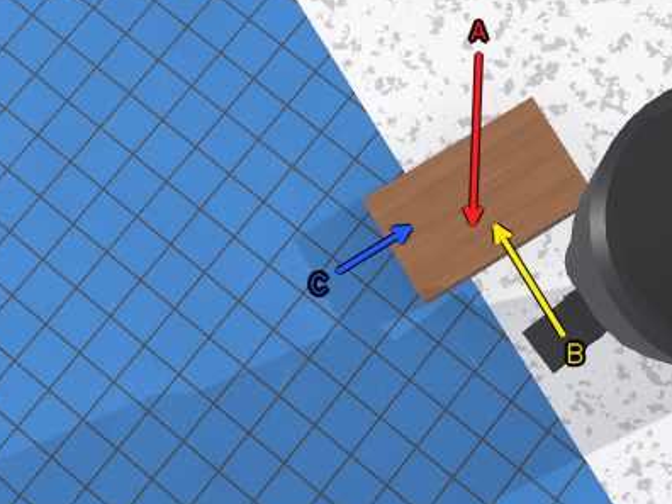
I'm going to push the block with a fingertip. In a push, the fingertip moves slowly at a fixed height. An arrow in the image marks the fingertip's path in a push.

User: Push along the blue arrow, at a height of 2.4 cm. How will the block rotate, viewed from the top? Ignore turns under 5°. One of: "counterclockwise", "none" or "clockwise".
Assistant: none
